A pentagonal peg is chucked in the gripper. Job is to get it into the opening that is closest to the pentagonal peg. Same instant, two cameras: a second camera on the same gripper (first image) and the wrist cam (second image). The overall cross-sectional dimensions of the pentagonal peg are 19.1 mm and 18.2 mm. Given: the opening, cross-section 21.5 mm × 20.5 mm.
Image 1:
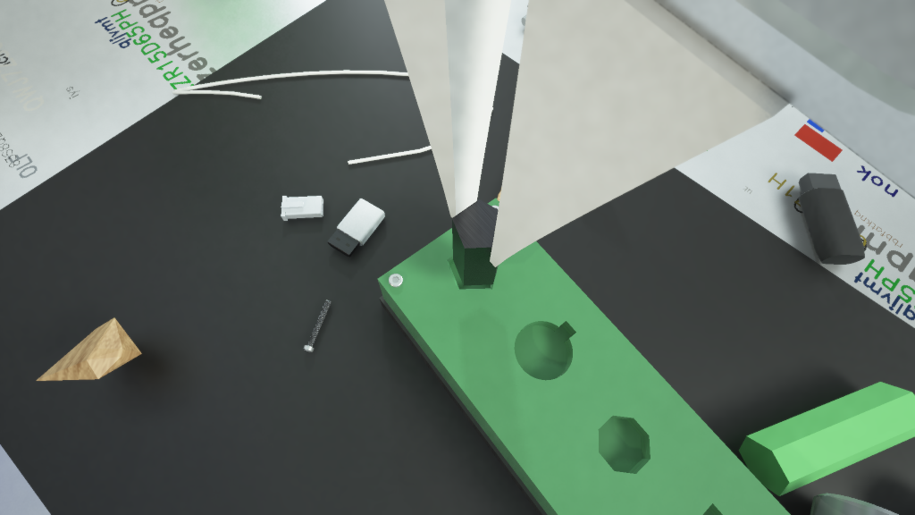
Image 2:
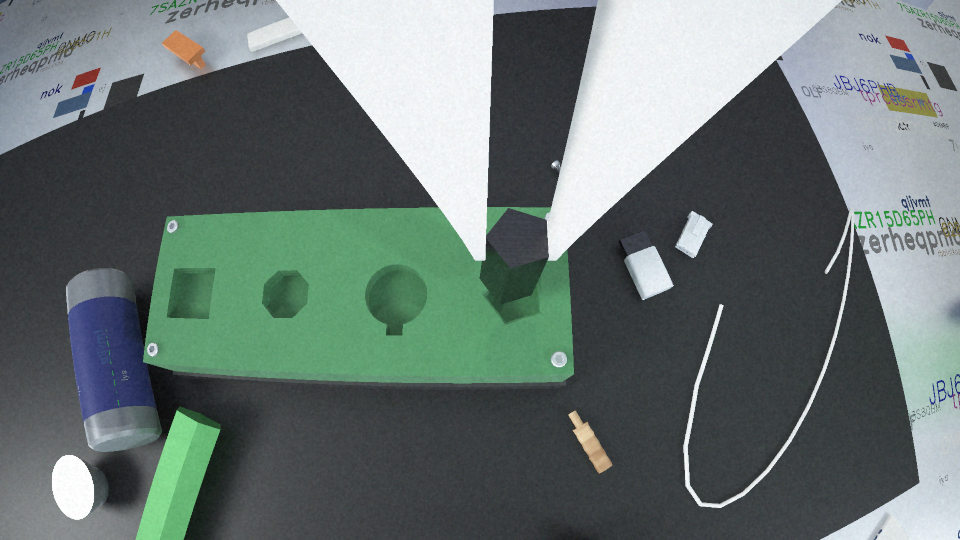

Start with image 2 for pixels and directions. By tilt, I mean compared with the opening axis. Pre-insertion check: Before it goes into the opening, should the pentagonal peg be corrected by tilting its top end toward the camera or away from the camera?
Its top end should be tilted 3° toward the camera.
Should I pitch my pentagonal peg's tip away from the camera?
Yes.
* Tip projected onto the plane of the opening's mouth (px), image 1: (474, 276)
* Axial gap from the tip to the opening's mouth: 1.16 cm
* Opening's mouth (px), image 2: (514, 293)
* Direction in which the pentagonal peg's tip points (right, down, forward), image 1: [0.01, 0.40, 0.91]
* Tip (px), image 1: (477, 266)
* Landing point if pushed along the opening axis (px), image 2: (506, 288)
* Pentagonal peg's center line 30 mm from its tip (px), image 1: (480, 232)
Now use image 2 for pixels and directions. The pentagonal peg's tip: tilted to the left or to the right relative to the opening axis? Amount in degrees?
Left, 2°
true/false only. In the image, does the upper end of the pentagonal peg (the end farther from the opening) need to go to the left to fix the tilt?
true
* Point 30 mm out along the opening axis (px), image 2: (521, 268)
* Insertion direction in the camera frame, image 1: [-0.05, 0.39, 0.92]
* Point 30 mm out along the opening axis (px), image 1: (481, 237)
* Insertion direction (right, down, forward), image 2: [-0.01, 0.31, 0.95]
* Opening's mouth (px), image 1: (473, 268)
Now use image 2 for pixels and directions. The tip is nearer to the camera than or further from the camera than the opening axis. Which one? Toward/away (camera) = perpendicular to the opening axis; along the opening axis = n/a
Further
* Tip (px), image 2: (508, 278)
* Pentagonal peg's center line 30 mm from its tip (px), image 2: (517, 244)
